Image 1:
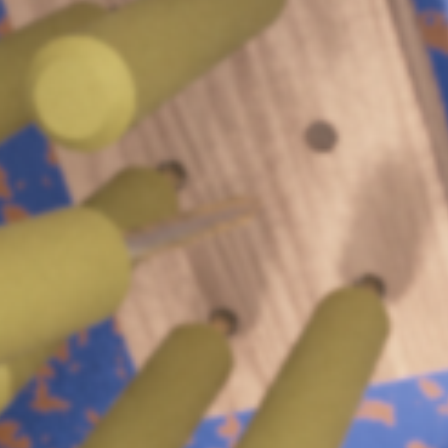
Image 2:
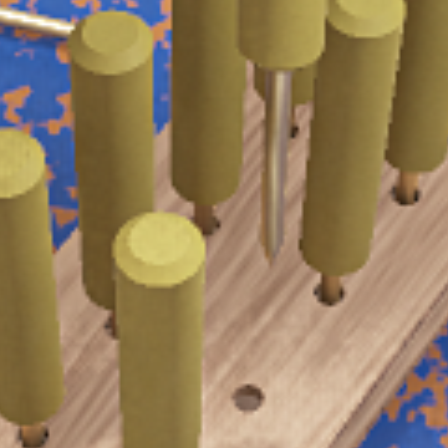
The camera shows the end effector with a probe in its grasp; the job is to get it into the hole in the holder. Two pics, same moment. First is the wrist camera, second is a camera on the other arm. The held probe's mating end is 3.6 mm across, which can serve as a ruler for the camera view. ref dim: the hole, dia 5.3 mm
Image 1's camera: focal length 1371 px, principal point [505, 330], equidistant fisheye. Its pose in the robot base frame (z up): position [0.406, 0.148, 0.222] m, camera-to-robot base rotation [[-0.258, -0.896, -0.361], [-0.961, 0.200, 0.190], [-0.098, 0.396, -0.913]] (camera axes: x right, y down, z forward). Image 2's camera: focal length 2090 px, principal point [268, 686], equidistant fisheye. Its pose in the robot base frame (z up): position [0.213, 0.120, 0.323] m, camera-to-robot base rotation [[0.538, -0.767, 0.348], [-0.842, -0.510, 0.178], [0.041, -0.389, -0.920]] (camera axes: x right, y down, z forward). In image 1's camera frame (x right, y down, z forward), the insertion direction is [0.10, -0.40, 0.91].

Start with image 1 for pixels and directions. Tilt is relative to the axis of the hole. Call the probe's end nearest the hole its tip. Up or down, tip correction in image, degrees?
Up 9°
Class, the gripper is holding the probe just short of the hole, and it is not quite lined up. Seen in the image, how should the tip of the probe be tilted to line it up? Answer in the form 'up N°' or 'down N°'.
up 9°
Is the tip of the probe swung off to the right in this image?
Yes.
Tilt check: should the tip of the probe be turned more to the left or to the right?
left
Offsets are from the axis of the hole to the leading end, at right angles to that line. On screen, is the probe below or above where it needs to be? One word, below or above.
above
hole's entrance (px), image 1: [321, 136]
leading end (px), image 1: [261, 202]
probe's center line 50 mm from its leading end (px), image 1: [27, 284]
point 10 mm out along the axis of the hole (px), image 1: [305, 155]
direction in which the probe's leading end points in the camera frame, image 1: [0.28, -0.23, 0.93]
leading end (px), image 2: [271, 266]
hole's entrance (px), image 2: [248, 398]
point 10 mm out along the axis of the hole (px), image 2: [250, 366]
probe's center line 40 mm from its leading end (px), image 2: [280, 48]
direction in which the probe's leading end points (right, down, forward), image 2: [-0.03, 0.60, 0.80]
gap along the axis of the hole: 38.0 mm
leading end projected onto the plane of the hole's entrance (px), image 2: [261, 396]
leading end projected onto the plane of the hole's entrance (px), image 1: [327, 124]
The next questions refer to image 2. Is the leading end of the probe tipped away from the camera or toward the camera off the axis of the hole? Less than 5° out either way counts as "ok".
toward
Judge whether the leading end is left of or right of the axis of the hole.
right
